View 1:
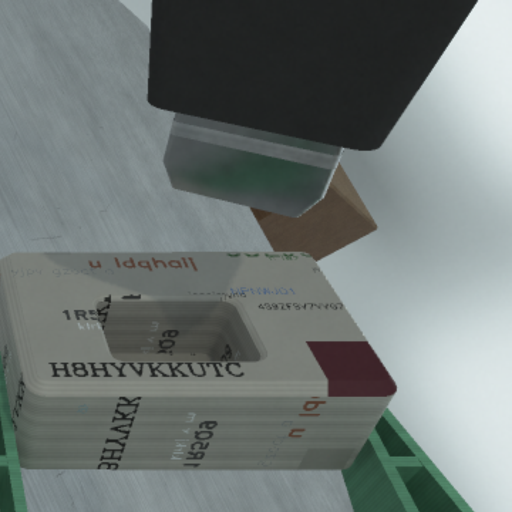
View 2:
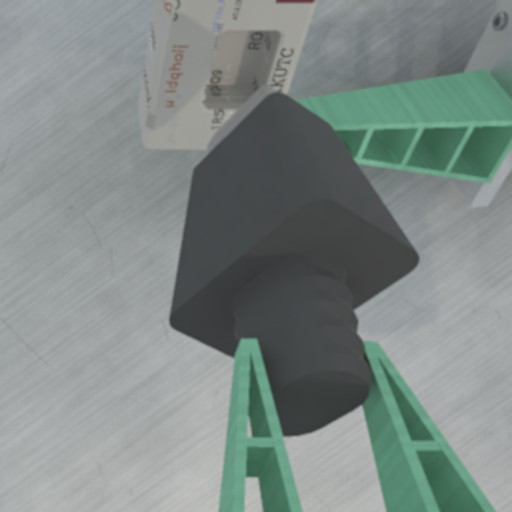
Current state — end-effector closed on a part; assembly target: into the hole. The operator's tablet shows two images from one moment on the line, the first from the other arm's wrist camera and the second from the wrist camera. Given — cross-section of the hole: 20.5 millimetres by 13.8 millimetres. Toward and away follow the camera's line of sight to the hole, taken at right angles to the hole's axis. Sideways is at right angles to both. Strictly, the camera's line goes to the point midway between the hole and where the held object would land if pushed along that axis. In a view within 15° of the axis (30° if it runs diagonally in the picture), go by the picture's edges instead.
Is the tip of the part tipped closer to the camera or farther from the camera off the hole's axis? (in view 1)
Closer

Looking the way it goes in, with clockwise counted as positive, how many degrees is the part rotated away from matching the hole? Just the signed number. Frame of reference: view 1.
+31

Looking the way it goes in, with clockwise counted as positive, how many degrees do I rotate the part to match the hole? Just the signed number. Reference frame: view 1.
-31

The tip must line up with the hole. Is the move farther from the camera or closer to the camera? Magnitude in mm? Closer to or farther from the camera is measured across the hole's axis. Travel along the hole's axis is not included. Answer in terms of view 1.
2.1 mm closer

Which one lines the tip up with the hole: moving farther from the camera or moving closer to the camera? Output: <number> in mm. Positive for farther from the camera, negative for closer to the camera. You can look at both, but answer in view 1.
-2.1

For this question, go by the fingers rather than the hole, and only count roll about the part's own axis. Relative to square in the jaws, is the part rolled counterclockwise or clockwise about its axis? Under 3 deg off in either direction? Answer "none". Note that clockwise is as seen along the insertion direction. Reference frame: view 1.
Clockwise

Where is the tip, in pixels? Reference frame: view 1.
x=241, y=186

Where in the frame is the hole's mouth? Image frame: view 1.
x=176, y=326

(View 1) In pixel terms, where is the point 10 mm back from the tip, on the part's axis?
x=268, y=108

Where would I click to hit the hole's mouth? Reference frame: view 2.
x=241, y=73

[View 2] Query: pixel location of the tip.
x=254, y=120

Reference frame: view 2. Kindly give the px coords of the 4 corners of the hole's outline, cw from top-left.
x=221, y=31, x=283, y=32, x=259, y=111, x=202, y=110

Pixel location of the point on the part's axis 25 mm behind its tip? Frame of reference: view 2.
x=268, y=197

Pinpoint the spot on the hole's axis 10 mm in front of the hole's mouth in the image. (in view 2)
x=247, y=98

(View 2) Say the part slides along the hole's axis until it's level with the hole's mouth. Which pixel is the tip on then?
x=239, y=63

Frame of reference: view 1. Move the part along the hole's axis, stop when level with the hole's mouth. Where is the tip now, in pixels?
x=192, y=322

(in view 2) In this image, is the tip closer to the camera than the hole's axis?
Yes

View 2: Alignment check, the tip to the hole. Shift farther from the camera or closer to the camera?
Farther
